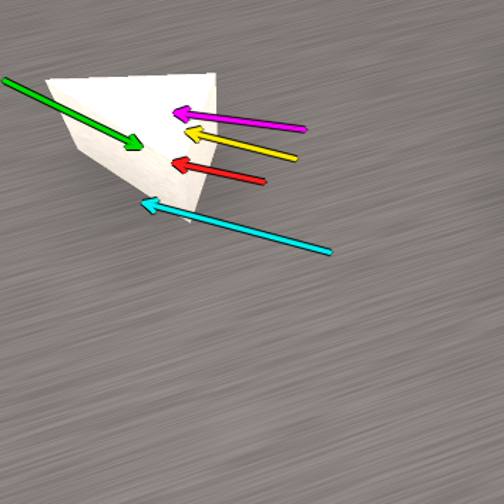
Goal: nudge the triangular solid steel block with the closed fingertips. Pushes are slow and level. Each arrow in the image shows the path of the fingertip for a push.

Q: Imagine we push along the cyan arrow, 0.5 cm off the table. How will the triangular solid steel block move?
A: It slides, and turns clockwise by about 40° (seen from above).

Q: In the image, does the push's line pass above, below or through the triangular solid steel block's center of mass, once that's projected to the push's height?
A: Below it

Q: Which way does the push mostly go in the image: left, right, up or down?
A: left

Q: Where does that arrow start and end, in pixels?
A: From (329, 252) to (144, 202)
